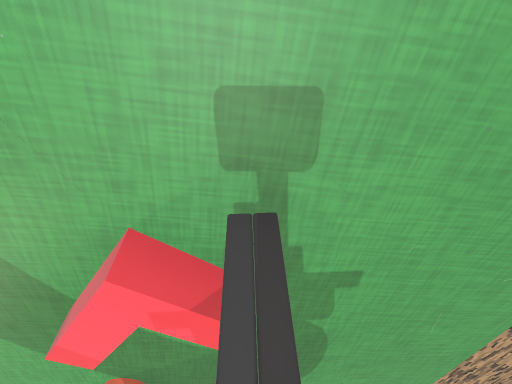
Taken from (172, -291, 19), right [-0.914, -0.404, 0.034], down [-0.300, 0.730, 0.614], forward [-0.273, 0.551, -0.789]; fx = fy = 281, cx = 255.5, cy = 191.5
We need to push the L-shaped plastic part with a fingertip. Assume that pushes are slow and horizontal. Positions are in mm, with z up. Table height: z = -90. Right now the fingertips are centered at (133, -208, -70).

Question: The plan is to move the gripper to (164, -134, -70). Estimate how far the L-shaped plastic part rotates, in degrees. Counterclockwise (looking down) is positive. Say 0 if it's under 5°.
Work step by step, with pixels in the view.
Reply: The push goes from (253, 230) to (150, 301).
In the view, it goes mostly left.
The center of mass is at (141, 304). Projected to the push's height, it's at (140, 309).
The push's line passes through the center of mass.
Pushing left, through the center of mass, slides it with almost no turn.
Answer: 0

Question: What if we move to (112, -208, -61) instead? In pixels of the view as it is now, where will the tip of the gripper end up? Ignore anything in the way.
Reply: (296, 256)

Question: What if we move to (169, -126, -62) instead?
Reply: (135, 320)

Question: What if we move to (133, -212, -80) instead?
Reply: (256, 207)
